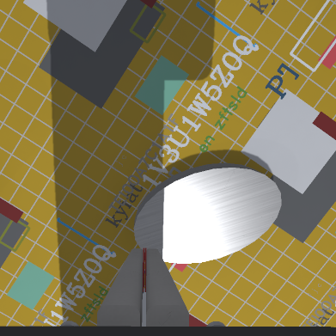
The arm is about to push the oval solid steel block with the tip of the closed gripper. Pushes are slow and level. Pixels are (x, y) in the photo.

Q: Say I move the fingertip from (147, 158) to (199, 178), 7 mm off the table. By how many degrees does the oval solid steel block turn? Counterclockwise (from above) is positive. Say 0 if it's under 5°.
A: -17
